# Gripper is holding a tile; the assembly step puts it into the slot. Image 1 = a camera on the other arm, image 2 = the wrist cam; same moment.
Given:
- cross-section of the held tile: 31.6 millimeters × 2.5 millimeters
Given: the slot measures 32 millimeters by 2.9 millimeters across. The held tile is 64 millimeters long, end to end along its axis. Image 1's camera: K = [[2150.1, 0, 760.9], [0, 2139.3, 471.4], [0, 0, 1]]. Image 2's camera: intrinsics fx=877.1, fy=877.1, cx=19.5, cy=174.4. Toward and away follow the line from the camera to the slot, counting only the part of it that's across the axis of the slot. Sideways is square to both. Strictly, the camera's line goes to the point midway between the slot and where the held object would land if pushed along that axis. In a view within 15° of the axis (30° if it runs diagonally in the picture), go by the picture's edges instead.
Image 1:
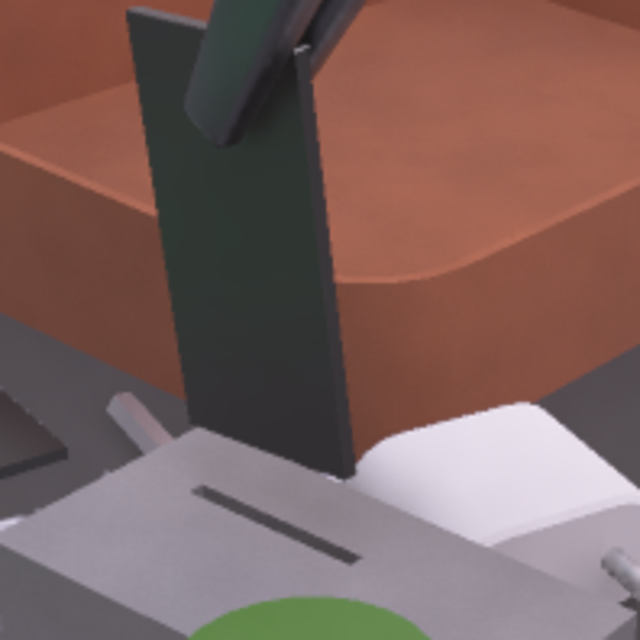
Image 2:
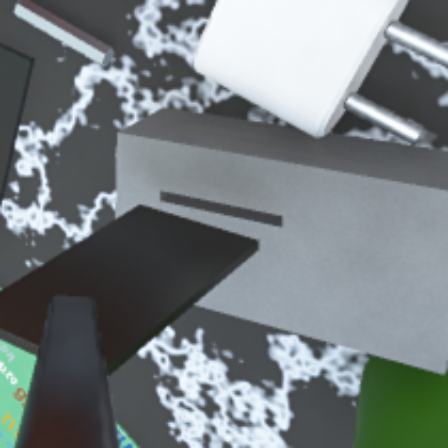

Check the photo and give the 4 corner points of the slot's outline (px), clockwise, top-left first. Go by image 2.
(160, 190), (283, 216), (282, 227), (159, 200)

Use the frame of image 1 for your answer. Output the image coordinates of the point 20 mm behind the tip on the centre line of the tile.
(255, 327)

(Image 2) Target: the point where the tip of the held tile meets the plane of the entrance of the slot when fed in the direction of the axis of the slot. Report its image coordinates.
(218, 207)

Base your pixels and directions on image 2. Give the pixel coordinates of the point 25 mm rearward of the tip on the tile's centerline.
(140, 266)

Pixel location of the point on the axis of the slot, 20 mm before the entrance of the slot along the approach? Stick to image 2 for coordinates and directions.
(185, 236)

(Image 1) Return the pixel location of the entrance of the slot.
(274, 523)

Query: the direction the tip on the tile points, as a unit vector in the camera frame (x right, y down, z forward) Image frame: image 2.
[0.63, -0.31, 0.71]

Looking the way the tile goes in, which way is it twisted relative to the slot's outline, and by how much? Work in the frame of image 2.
Clockwise, 2°

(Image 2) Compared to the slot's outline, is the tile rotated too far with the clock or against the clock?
with

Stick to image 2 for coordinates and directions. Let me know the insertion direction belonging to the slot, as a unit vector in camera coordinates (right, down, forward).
[0.56, -0.30, 0.77]

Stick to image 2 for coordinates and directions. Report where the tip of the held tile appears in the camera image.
(197, 225)

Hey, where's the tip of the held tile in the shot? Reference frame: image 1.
(271, 449)

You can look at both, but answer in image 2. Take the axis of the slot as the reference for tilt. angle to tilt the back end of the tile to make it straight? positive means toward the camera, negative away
+5°

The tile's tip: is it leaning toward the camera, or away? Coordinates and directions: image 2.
toward

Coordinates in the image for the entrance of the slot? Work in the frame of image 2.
(218, 208)

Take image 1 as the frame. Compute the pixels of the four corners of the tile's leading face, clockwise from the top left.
(189, 424), (202, 418), (357, 475), (345, 482)

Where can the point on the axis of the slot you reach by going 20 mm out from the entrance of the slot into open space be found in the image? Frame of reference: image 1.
(270, 408)

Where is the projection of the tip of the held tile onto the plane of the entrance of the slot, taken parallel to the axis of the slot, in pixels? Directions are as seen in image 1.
(274, 523)
